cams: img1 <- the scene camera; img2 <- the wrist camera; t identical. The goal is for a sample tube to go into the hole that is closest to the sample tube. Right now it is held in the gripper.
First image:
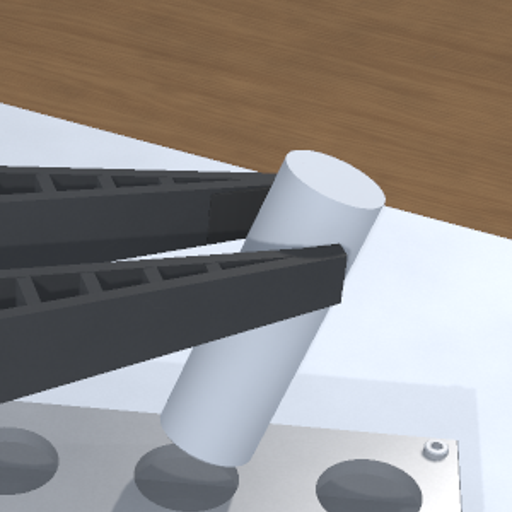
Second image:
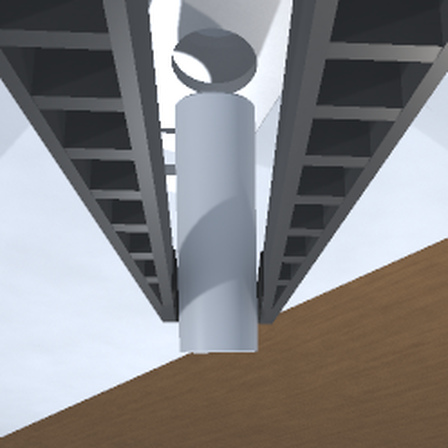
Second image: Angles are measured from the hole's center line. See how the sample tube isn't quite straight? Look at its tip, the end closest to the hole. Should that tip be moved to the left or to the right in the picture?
Right
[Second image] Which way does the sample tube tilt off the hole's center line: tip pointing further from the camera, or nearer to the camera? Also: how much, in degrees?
Nearer, 21°
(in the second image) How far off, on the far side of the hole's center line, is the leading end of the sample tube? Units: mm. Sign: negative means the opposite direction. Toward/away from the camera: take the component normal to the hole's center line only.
+4
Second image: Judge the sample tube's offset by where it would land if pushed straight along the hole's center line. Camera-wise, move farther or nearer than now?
Nearer
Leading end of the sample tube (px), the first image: [204, 438]
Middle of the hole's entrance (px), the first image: [186, 476]
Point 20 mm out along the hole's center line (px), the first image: [191, 410]
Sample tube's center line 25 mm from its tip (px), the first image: [248, 351]
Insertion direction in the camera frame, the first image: [-0.02, 0.77, 0.64]
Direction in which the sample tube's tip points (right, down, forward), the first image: [-0.35, 0.79, 0.51]
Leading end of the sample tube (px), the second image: [214, 105]
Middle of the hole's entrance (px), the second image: [214, 63]
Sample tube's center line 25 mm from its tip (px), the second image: [216, 194]
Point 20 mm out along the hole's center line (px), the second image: [213, 122]
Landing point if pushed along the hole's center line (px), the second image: [215, 74]
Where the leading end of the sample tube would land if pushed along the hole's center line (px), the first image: [201, 473]
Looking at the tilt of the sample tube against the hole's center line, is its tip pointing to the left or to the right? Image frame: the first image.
Left
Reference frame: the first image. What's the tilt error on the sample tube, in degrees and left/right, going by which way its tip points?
19° left
